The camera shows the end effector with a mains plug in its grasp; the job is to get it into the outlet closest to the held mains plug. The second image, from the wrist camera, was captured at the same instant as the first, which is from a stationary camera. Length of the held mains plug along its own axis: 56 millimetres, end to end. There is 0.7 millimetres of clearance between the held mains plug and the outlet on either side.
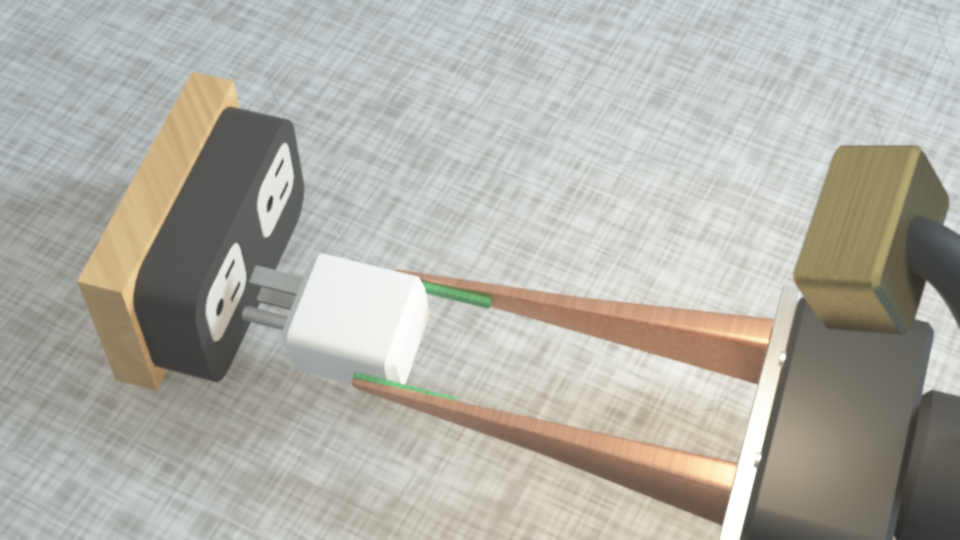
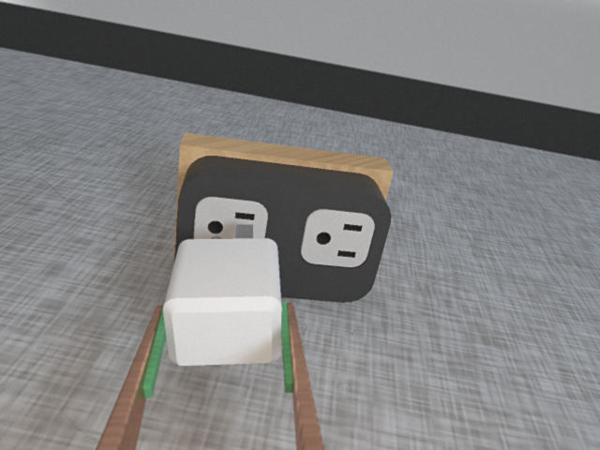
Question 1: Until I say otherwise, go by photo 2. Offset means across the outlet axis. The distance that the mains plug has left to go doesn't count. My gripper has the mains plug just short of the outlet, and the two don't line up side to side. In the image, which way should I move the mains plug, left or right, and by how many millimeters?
Left, 1 mm
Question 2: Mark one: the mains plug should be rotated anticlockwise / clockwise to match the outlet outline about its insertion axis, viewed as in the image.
clockwise
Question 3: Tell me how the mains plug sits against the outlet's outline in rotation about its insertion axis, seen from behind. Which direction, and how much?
Counterclockwise, 8 degrees
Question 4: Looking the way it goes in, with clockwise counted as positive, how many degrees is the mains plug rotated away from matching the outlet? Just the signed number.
-8
